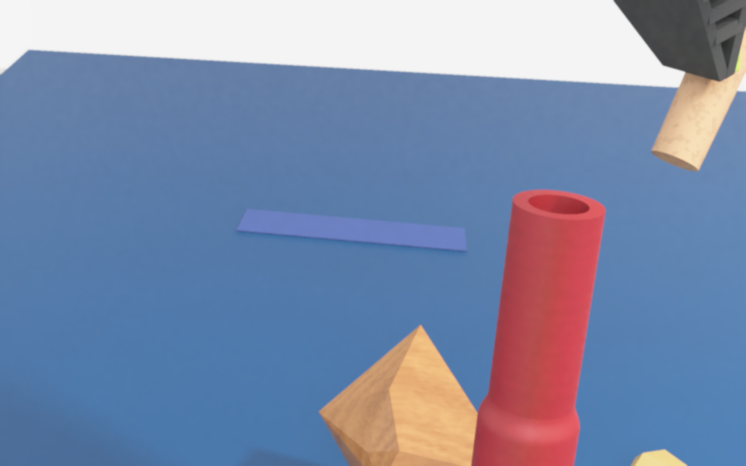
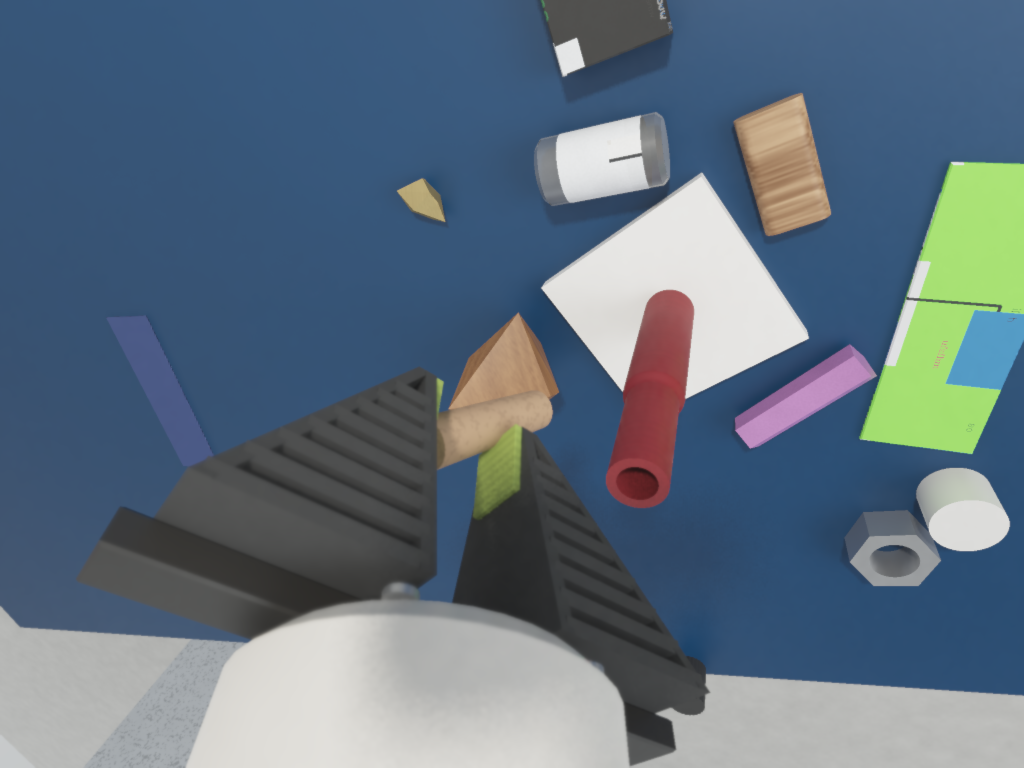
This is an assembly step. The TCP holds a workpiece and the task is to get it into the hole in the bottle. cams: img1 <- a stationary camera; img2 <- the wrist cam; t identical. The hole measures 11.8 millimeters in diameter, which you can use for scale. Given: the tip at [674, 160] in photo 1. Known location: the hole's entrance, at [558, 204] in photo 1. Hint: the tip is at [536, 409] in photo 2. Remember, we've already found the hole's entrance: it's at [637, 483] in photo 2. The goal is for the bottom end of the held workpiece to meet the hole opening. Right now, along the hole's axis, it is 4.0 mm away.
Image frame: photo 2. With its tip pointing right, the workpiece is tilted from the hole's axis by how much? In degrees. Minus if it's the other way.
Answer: 25
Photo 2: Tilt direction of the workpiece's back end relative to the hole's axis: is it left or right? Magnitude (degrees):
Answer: 25° left
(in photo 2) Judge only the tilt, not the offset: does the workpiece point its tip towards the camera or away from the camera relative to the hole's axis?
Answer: away
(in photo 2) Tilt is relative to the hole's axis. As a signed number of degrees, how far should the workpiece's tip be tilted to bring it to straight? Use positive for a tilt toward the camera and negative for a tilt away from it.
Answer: +13°
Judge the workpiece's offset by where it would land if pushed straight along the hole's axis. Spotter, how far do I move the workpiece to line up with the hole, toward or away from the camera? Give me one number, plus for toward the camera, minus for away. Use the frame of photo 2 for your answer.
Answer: -16.8 mm
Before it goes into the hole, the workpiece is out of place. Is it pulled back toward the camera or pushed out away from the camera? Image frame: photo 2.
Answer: Pulled back
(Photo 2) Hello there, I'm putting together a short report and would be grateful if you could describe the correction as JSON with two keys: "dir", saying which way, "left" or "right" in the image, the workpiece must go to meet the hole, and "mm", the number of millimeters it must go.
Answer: {"dir": "right", "mm": 32.0}
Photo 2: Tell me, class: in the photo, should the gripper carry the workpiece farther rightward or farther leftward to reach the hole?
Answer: It should carry it farther rightward.
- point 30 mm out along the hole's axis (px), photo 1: [580, 48]
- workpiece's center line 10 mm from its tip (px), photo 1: [694, 117]
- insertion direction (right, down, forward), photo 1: [-0.08, 0.94, 0.34]
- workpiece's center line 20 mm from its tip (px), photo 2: [487, 424]
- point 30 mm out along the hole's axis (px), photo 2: [622, 562]
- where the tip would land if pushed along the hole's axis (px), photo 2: [539, 401]
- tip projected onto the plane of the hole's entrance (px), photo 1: [671, 179]
